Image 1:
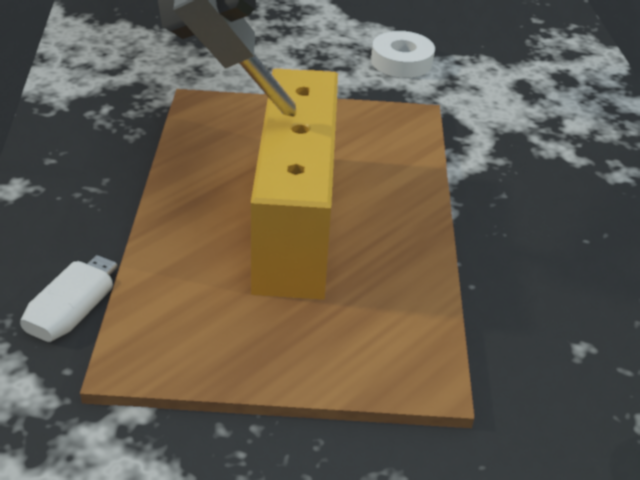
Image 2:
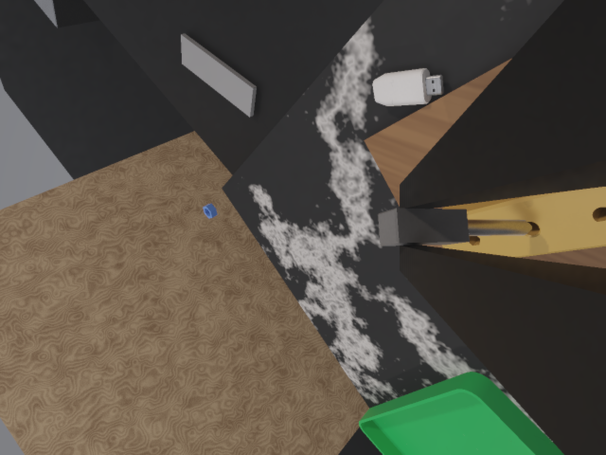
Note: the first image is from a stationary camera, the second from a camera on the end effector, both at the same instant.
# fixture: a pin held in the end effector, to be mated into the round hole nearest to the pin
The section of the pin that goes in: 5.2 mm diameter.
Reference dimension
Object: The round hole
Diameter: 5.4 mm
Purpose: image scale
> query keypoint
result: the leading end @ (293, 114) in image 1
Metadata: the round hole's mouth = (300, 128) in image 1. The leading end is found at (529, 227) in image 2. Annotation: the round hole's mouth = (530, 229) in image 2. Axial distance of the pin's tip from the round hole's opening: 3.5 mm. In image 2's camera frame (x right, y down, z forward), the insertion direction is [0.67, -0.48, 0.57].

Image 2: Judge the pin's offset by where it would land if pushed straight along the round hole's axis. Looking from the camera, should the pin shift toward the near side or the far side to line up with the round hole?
Far side
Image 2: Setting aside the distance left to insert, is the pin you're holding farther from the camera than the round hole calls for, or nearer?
Nearer
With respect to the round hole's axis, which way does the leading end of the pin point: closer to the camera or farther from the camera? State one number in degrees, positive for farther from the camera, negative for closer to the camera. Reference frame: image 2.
10
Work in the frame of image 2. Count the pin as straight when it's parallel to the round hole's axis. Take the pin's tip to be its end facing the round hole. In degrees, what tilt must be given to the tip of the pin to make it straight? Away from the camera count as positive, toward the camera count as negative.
-10°
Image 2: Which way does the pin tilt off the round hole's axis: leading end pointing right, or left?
Right
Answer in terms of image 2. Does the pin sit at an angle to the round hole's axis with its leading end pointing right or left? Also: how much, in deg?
Right, 33 degrees
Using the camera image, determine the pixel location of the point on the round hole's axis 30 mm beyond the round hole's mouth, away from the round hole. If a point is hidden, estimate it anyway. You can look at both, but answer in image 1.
(303, 39)
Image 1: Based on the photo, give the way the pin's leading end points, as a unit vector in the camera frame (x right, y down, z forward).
[0.48, 0.50, 0.72]
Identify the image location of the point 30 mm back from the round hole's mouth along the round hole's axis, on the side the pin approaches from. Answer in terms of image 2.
(495, 277)
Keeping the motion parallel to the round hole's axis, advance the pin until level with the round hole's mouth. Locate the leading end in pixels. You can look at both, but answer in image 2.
(533, 222)
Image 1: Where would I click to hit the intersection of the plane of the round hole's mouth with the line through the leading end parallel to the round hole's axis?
(293, 124)
